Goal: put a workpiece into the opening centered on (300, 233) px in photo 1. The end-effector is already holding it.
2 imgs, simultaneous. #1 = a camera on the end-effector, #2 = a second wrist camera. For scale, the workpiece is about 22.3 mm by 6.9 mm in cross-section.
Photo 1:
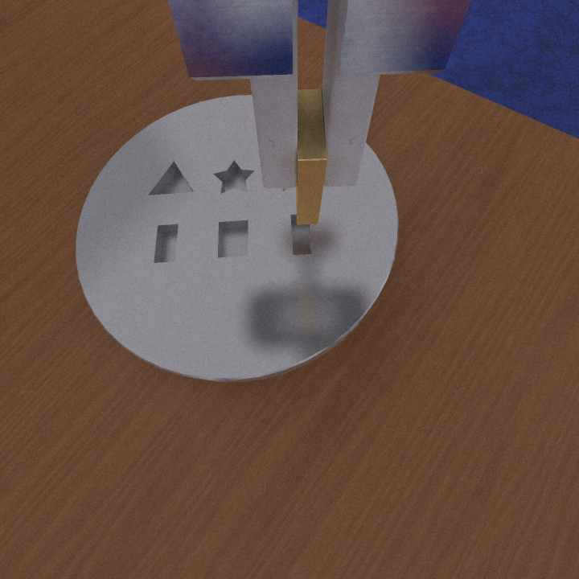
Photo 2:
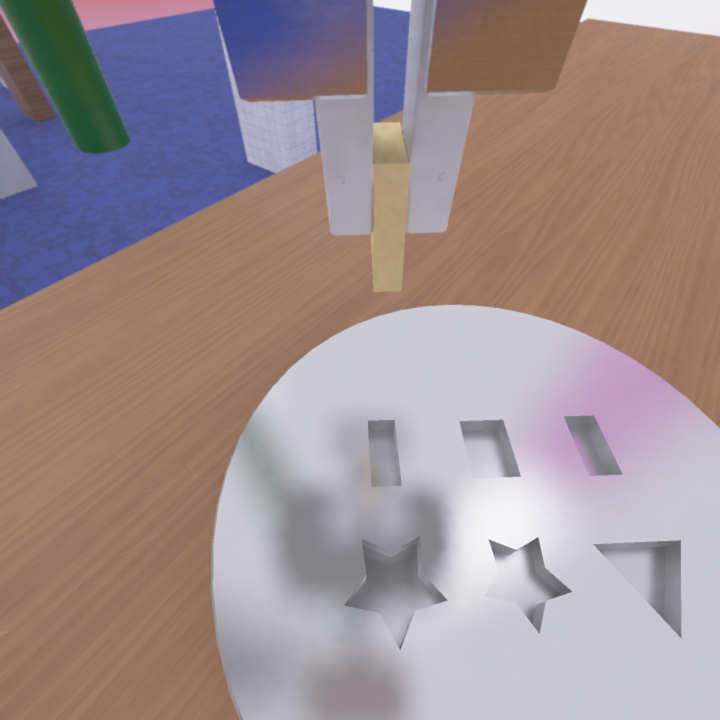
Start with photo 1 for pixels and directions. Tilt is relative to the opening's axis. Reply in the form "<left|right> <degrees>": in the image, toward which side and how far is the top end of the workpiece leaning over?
right 1.9
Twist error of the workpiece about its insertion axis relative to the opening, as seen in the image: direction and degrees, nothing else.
clockwise 1.6°
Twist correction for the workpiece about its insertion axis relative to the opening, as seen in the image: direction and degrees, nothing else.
counterclockwise 1.6°
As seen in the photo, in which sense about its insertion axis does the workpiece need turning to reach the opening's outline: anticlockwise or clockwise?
anticlockwise
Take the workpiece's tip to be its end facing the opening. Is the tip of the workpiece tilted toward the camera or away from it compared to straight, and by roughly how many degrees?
Away from the camera, 1.7°
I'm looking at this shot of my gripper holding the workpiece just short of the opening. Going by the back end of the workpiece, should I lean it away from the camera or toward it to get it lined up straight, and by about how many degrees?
Away from the camera, 1.7°
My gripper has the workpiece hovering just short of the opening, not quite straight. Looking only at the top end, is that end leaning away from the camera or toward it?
Toward the camera.
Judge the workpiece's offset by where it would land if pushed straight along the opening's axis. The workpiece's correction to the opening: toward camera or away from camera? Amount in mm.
Away from camera, 22 mm.
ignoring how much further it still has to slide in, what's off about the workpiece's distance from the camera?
it's too close
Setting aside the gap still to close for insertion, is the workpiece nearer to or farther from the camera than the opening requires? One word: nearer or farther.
nearer
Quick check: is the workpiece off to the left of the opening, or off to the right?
It's off to the right.
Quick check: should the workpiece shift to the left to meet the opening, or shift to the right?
It should shift to the left.
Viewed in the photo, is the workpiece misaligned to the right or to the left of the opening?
Right
